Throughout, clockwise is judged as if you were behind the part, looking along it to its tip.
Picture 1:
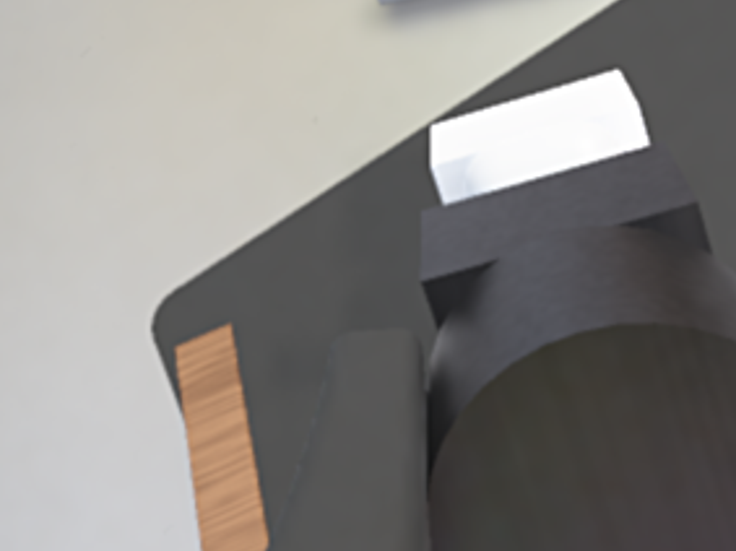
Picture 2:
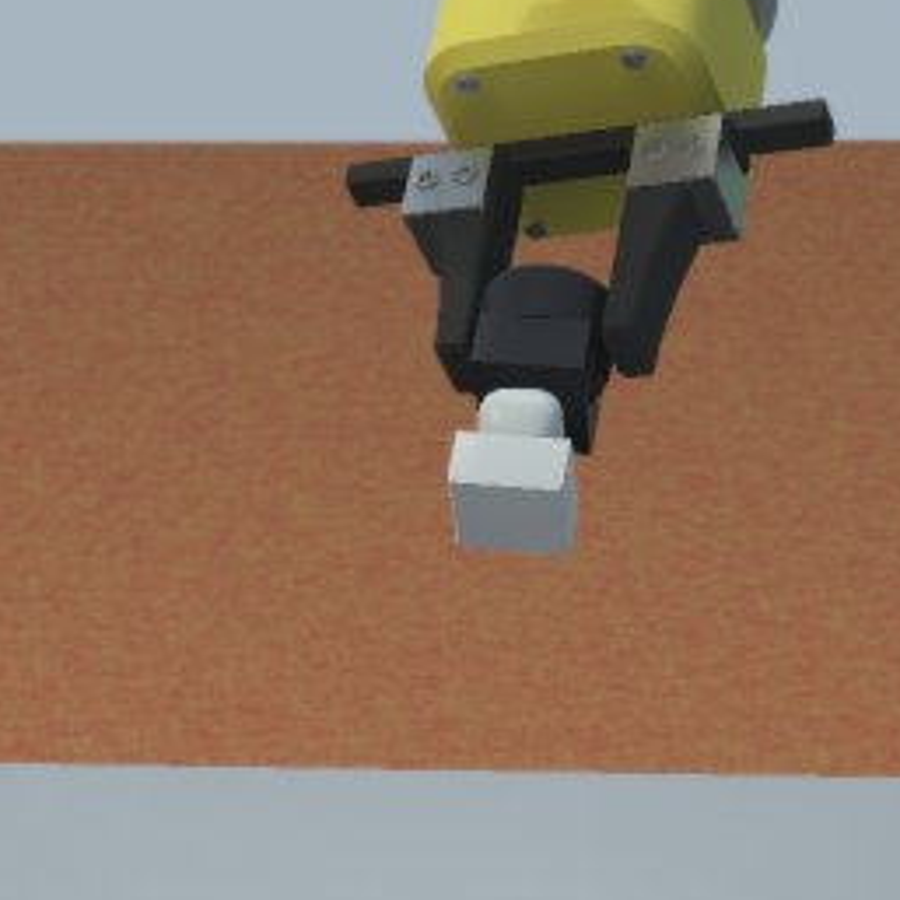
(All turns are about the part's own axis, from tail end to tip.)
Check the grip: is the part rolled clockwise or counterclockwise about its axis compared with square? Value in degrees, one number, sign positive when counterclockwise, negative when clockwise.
14
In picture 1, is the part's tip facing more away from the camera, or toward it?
Away
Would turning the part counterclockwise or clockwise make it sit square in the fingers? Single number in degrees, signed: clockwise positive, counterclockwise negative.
14
